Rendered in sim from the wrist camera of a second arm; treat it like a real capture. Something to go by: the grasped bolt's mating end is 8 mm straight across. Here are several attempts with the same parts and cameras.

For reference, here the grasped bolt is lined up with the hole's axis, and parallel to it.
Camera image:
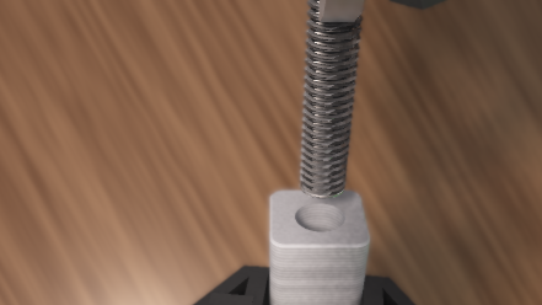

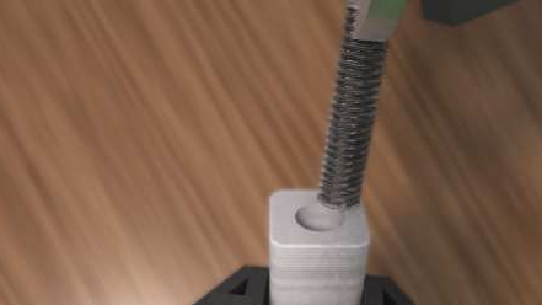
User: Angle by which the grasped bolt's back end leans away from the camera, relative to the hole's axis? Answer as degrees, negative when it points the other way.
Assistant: 9
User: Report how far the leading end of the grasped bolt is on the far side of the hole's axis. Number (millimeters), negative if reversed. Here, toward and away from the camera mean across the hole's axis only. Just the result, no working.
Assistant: 4
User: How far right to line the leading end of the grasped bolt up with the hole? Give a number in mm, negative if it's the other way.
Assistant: -3

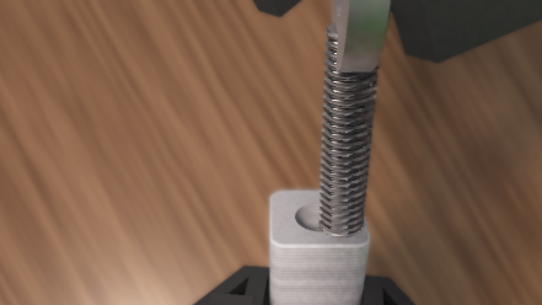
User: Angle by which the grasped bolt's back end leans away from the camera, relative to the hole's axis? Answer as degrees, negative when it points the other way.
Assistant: 2
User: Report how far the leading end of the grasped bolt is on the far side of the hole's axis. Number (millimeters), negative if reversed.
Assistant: -3
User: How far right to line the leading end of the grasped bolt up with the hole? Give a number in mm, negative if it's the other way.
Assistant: -4

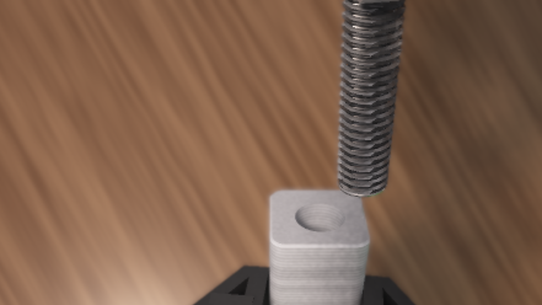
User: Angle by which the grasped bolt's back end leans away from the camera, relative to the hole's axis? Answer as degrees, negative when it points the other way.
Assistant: -3
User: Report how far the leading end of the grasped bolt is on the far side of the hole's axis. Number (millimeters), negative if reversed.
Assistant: -6
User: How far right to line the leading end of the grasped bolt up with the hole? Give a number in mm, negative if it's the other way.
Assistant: -6

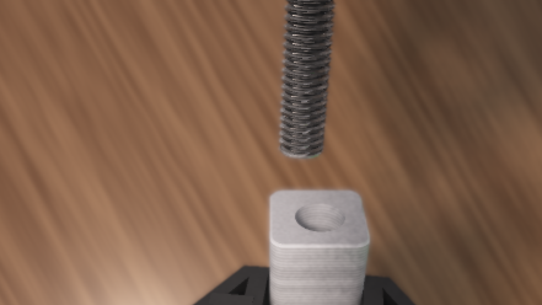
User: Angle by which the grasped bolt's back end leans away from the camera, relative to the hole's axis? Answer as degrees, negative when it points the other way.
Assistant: 5
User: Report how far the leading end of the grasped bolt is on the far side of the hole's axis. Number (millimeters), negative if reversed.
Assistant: 6
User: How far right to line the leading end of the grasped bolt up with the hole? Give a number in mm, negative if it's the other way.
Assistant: 4
